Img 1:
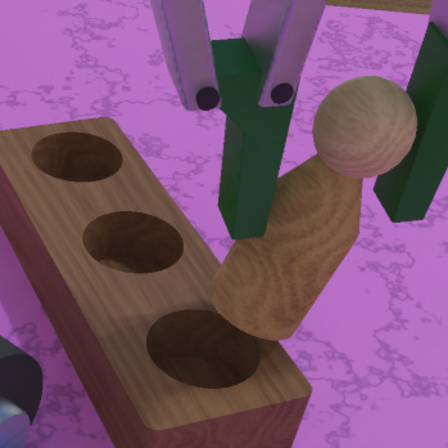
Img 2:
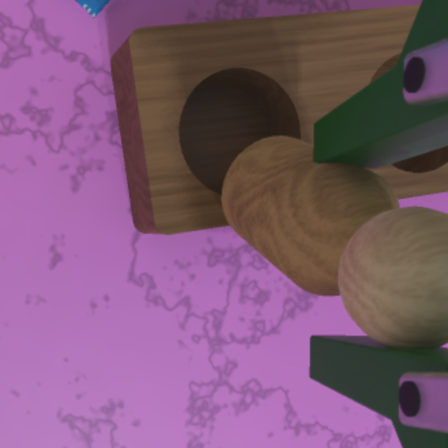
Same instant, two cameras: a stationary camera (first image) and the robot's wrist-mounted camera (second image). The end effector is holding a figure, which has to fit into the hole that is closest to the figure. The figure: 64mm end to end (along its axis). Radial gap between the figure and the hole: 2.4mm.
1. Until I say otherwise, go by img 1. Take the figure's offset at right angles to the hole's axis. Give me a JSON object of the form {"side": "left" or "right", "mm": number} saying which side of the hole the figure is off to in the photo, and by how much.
{"side": "right", "mm": 9.3}
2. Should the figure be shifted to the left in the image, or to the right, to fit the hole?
It should be shifted to the left.
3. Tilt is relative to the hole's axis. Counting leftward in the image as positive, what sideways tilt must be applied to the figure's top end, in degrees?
14°
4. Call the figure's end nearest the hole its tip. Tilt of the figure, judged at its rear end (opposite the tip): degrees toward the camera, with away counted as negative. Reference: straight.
-9°
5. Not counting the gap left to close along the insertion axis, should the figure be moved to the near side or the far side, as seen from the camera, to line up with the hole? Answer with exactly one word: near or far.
near
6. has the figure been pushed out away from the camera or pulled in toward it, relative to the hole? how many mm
pushed out away from the camera, 10.7 mm
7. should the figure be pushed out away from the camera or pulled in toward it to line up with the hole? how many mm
pulled in toward the camera, 10.7 mm
